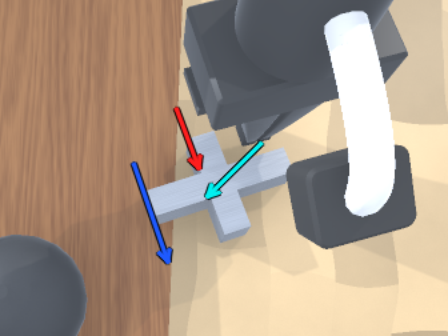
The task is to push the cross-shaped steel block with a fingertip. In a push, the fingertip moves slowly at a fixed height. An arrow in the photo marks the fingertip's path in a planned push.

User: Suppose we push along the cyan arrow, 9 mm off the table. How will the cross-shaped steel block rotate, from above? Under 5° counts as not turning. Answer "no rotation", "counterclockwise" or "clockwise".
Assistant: no rotation
